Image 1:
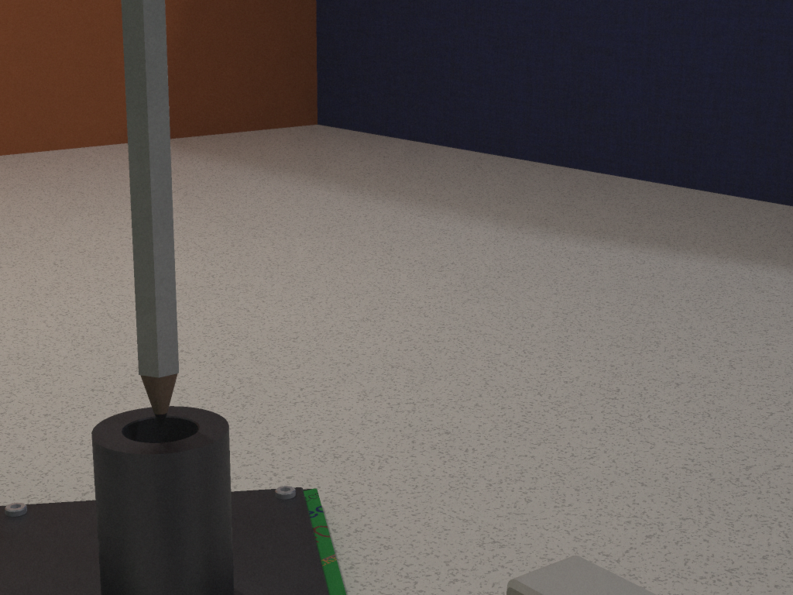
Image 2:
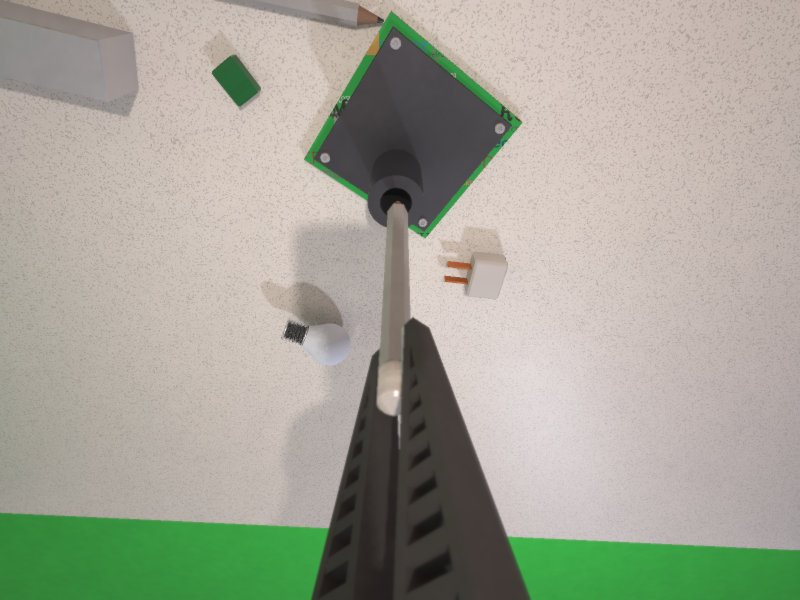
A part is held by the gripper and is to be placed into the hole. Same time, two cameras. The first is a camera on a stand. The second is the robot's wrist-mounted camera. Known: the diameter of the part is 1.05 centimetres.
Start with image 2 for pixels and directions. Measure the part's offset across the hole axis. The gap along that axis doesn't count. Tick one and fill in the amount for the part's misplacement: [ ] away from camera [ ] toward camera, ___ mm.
Toward camera, 1.3 mm
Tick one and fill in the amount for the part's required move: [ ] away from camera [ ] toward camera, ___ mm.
Away from camera, 1.3 mm
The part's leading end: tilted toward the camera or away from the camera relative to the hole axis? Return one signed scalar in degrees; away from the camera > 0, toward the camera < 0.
0
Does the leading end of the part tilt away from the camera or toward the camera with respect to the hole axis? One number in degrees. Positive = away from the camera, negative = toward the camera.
0
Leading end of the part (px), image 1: (161, 425)
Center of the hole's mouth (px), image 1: (160, 429)
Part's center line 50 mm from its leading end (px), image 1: (152, 216)
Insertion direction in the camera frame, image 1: [0.00, 0.97, 0.26]
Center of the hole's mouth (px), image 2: (396, 203)
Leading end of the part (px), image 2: (397, 201)
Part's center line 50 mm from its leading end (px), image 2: (397, 246)
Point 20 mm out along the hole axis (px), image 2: (395, 219)
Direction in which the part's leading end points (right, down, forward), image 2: [0.00, -0.59, 0.80]
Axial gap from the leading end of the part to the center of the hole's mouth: 0.2 mm
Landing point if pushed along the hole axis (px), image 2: (397, 201)
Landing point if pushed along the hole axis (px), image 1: (161, 426)
